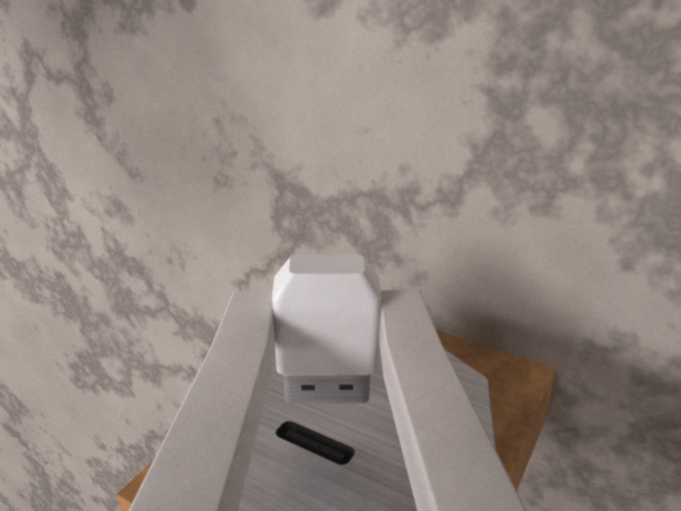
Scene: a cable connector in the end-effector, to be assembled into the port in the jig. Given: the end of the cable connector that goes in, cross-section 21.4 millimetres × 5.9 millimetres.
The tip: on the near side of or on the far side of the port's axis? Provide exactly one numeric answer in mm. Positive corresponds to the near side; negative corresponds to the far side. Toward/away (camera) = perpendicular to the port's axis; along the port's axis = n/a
-4.3
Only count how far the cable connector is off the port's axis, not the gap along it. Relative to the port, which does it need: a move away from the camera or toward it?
toward
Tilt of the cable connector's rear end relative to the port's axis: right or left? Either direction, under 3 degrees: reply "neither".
neither
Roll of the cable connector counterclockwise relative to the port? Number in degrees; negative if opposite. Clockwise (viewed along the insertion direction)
31.4
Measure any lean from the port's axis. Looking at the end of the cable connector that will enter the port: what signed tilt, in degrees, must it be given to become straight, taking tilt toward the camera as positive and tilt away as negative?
1.5°
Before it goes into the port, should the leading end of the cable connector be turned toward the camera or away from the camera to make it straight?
toward
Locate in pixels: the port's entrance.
[314, 442]
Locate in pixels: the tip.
[327, 395]
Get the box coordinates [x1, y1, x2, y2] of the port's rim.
[272, 418, 358, 467]
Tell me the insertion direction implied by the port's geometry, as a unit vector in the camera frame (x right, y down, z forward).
[0.01, 0.87, 0.50]
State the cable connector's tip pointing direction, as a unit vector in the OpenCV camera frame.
[-0.01, 0.85, 0.52]
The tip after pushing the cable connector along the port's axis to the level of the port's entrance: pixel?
[328, 428]
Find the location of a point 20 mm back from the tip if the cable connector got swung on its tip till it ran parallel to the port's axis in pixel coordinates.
[325, 332]
